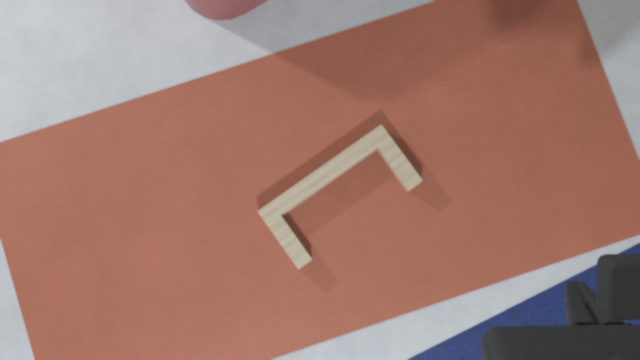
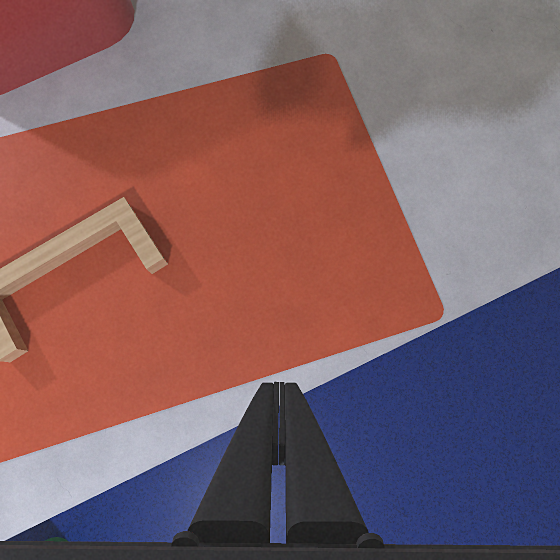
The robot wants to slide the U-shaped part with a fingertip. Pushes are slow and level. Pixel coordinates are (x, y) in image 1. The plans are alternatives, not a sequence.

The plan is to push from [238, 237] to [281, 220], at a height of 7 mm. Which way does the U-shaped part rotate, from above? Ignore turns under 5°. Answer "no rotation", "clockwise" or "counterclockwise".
no rotation

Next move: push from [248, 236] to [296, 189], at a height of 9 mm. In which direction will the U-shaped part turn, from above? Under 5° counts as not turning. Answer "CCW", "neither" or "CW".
CW

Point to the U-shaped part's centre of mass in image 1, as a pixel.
[332, 186]

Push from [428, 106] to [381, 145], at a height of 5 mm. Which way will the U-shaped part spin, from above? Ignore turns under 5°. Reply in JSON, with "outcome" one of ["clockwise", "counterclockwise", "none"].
{"outcome": "none"}

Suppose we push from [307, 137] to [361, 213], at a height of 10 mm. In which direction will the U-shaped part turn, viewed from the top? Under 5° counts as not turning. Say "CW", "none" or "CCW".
CW

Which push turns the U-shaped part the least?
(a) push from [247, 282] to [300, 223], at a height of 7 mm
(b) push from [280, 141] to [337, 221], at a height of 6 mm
(a)
